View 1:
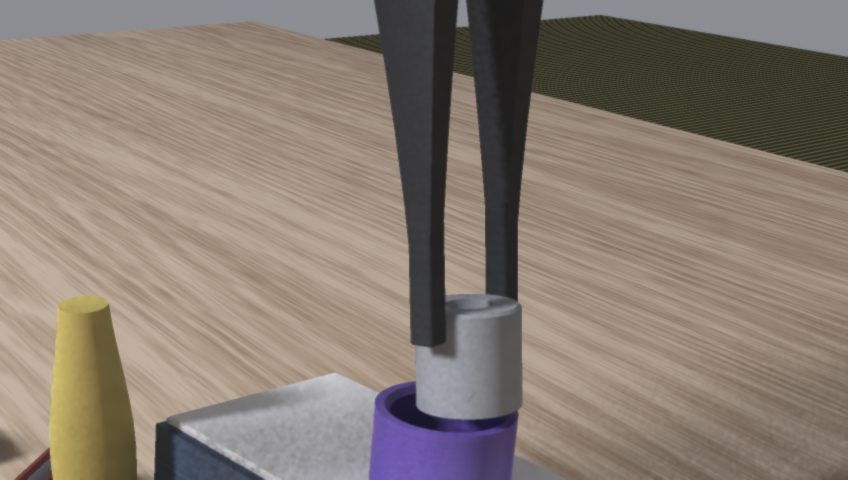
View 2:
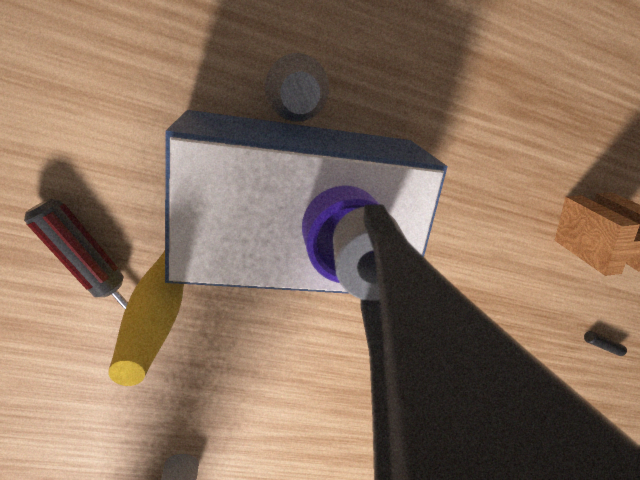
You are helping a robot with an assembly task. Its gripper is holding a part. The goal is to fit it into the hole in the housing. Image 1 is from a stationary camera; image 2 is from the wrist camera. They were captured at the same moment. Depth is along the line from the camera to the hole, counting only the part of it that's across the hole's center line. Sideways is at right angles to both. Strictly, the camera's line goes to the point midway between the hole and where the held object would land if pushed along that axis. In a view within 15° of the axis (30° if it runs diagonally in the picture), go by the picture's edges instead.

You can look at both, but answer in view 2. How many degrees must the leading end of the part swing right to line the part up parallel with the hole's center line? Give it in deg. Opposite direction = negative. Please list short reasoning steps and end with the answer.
Leading end at (366, 239)
20 mm back along its center line: (373, 259)
If it were straight, that would be at (380, 259)
The difference has a component of 6.1 px left
At about 2.78 px/mm, that's 6.1 / 2.78 = 2.2 mm
Its back end leans asin(2.2 / 20) = 6° that way, so its leading end points right
So: -6
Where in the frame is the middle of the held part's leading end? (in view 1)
(469, 403)
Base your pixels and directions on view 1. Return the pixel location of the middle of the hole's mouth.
(446, 407)
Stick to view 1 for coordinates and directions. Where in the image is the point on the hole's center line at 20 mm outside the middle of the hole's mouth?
(453, 335)
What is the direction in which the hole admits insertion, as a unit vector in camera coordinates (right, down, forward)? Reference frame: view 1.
[-0.08, 0.97, 0.25]
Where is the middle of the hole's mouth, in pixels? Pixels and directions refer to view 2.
(352, 243)
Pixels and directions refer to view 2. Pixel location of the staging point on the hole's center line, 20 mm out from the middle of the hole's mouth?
(364, 264)
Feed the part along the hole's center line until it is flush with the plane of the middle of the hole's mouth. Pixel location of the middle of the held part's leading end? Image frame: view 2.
(365, 237)
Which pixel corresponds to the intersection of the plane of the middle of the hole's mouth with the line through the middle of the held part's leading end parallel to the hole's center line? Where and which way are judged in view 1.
(468, 410)
